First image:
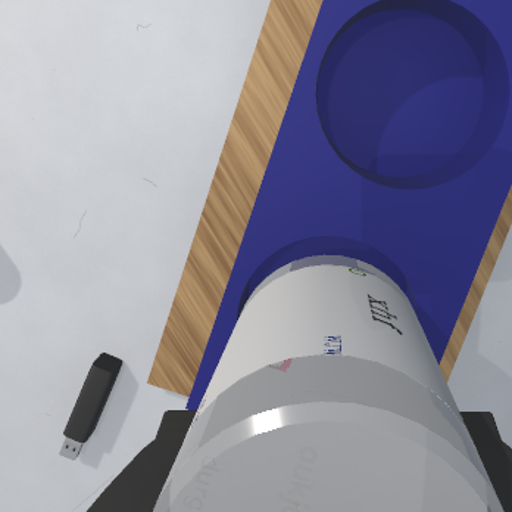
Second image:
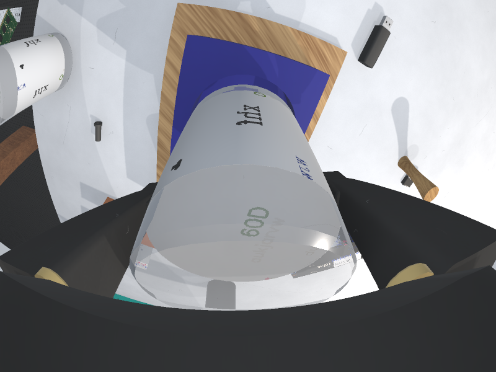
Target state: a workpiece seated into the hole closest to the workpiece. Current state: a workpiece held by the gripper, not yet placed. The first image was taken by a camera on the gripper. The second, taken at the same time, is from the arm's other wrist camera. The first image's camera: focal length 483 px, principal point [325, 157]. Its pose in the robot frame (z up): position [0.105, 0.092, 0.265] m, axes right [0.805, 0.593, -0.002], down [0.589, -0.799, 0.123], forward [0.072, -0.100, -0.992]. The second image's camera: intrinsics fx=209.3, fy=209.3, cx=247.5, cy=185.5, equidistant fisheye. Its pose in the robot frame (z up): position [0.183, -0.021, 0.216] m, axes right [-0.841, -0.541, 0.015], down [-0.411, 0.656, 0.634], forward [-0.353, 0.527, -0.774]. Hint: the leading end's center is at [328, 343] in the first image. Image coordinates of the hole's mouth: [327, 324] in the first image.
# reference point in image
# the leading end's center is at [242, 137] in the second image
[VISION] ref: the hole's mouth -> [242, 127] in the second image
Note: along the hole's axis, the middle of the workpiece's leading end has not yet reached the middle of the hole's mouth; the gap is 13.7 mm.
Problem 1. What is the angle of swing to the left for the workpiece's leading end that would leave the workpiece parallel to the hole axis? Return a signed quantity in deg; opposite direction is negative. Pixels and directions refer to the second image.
-1
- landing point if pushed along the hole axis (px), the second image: [242, 127]
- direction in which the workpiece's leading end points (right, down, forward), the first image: [0.01, -0.08, 1.00]
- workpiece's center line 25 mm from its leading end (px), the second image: [242, 161]
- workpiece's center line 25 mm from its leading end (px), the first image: [328, 382]
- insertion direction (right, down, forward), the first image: [0.00, -0.12, 0.99]
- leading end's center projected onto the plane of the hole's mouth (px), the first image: [327, 324]

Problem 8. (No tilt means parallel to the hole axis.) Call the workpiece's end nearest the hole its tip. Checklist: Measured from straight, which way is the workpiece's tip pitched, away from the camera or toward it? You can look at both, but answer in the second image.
The tip is pitched 2° toward the camera.

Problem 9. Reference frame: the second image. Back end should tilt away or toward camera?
toward
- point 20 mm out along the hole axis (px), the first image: [328, 352]
